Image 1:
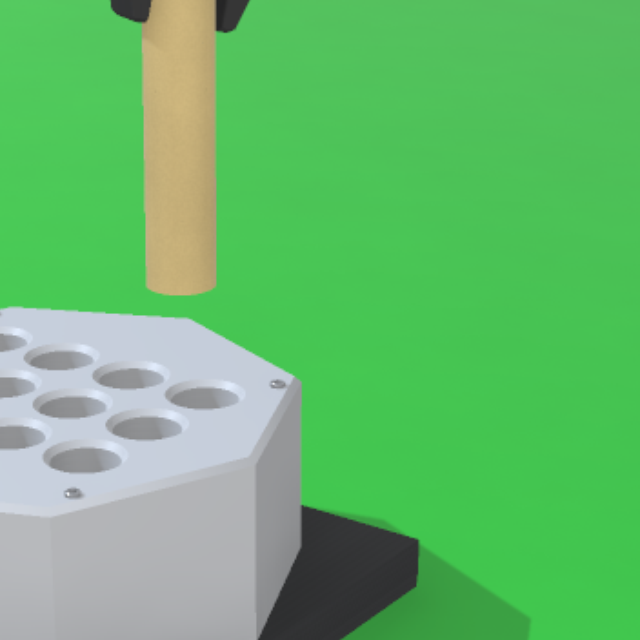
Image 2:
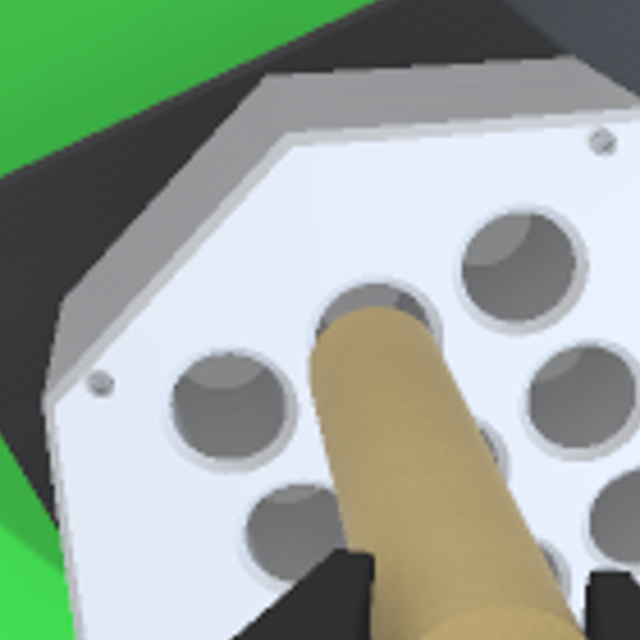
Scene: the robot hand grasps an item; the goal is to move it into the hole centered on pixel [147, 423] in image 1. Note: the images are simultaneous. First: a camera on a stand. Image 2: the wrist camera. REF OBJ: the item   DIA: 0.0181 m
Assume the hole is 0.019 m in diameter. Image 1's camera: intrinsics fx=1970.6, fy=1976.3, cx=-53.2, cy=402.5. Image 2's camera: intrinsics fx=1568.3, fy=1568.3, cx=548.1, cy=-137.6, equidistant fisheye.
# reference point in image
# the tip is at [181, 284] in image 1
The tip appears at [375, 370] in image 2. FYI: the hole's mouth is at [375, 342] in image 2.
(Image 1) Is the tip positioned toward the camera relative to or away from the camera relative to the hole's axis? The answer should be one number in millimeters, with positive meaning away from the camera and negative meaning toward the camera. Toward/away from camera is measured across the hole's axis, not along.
-7.4

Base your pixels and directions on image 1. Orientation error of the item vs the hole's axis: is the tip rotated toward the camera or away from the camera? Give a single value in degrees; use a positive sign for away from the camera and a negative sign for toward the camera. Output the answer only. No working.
-0.2
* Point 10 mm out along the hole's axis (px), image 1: [146, 389]
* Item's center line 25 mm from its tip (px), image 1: [180, 191]
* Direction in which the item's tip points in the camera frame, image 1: [0.05, 0.93, 0.37]
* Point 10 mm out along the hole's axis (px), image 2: [383, 363]
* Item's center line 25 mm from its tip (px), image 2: [401, 442]
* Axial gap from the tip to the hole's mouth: 42.3 mm
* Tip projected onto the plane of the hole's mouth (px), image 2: [341, 278]
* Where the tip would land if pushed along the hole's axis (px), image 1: [183, 433]

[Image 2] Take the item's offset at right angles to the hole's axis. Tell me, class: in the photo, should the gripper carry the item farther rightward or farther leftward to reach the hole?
It should carry it farther rightward.

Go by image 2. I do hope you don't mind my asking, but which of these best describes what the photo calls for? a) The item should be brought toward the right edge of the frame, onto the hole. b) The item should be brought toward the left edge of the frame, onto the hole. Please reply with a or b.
a
